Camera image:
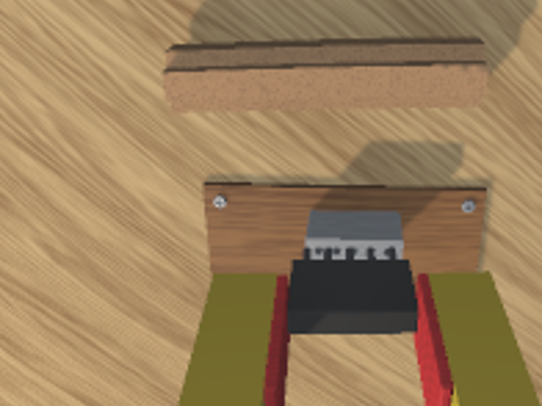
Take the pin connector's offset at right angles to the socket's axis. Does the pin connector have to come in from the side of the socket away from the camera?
No

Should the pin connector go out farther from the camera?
Yes

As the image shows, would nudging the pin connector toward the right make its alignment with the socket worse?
No

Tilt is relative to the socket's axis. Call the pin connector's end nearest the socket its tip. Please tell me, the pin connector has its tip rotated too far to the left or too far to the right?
Too far to the left.
